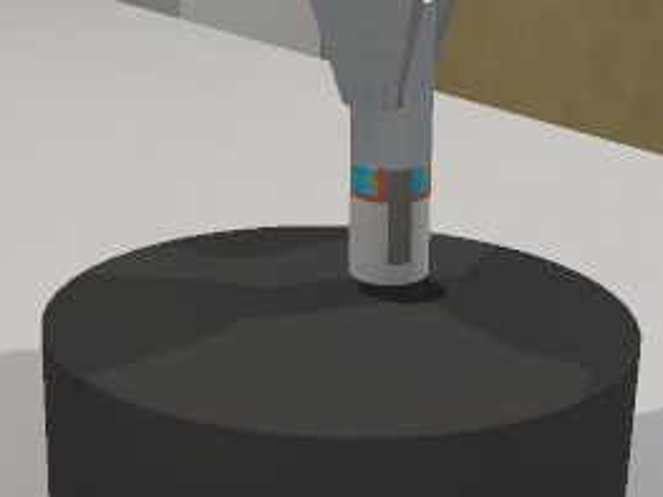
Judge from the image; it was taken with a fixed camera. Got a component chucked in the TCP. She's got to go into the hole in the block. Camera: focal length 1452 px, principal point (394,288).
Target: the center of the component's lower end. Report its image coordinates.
(388,272)
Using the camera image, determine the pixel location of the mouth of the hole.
(405,290)
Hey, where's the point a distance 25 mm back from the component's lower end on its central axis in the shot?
(391,138)
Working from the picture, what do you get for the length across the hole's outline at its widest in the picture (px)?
82 px
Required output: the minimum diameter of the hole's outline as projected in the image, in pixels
27 px
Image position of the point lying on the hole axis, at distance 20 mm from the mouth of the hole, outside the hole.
(410,183)
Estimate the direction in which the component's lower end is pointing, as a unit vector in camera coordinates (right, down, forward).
[-0.02, 0.93, 0.37]
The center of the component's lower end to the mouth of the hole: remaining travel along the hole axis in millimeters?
2.9 mm
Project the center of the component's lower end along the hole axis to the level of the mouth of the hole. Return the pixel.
(388,287)
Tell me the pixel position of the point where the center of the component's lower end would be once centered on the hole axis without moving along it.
(406,274)
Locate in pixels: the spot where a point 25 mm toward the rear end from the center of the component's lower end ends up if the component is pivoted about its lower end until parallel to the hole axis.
(393,137)
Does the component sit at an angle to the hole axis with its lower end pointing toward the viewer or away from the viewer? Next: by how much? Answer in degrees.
away, 2°
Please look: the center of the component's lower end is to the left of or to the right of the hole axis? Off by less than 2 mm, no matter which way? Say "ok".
left
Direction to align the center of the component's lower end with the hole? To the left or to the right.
right
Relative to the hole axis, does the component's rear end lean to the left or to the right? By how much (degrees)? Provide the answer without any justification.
left, 1°
